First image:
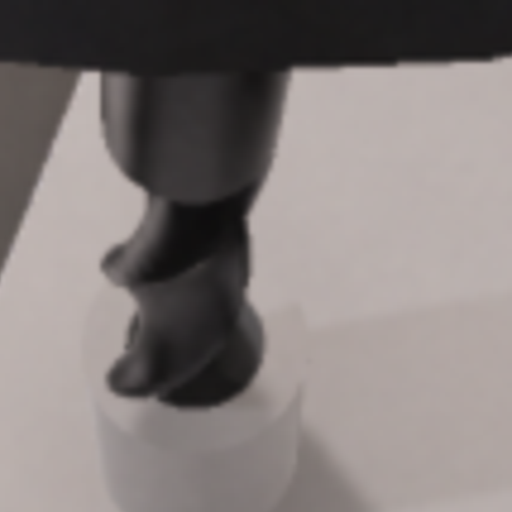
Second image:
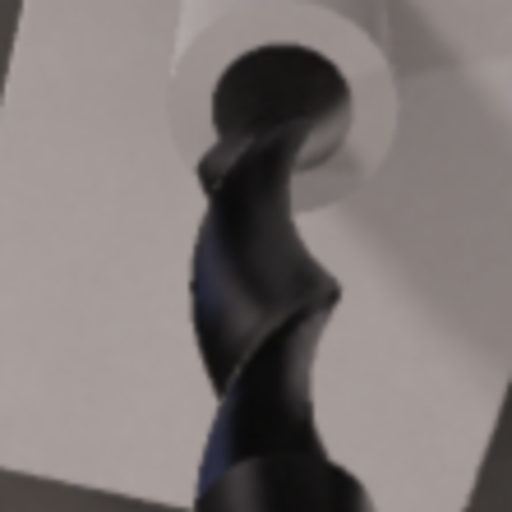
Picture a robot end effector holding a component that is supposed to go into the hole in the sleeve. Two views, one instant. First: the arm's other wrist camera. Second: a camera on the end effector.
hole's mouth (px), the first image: (195, 343)
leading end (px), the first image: (166, 358)
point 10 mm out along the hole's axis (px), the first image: (194, 298)
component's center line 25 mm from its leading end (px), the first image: (177, 257)
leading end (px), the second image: (254, 148)
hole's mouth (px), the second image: (282, 109)
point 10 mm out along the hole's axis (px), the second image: (281, 157)
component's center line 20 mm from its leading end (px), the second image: (264, 271)
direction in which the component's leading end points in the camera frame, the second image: [-0.05, -0.44, 0.90]
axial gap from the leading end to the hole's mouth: 2.6 mm
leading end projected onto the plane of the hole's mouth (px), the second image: (255, 136)
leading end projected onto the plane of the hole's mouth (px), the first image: (167, 368)
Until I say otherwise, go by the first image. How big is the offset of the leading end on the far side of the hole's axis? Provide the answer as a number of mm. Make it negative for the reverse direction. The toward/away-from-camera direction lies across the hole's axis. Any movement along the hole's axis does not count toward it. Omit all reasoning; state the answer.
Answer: -2.2
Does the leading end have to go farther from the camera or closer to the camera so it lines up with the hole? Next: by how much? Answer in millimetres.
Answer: 2.2 mm farther
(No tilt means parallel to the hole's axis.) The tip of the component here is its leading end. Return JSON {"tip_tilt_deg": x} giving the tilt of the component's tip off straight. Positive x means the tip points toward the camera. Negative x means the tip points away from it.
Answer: {"tip_tilt_deg": -4}
